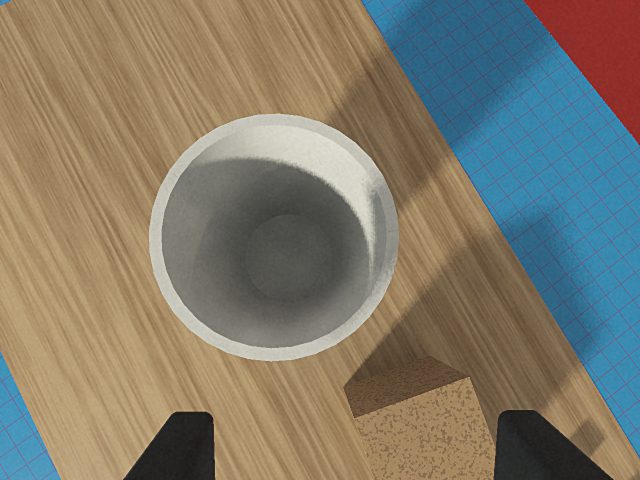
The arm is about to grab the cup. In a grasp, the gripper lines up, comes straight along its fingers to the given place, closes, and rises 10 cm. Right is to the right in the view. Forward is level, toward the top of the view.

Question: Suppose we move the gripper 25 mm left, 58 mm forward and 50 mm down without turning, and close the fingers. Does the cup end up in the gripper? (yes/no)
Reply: no

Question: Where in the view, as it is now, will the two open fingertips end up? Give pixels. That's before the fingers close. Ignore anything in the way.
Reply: (177, 222) and (351, 223)

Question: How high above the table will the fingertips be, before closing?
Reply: 69 mm

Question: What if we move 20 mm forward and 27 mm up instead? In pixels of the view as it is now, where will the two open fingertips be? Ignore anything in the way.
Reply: (180, 390) and (562, 388)
